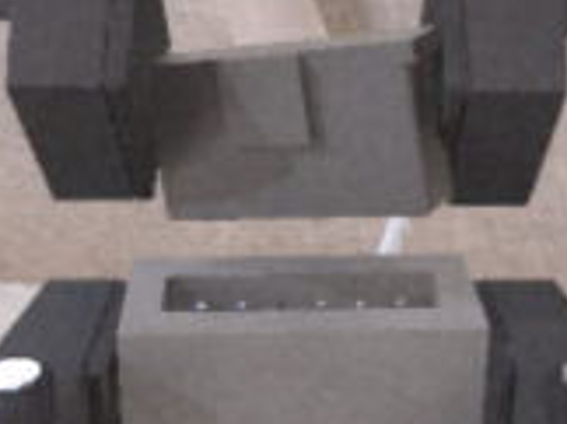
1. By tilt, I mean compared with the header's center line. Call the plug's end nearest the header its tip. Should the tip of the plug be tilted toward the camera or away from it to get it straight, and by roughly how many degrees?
Away from the camera, 11°
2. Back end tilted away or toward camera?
away
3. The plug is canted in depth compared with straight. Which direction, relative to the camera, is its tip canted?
Toward the camera
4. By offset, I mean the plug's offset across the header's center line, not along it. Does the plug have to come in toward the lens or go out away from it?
out
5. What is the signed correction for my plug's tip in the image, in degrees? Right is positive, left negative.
-10°
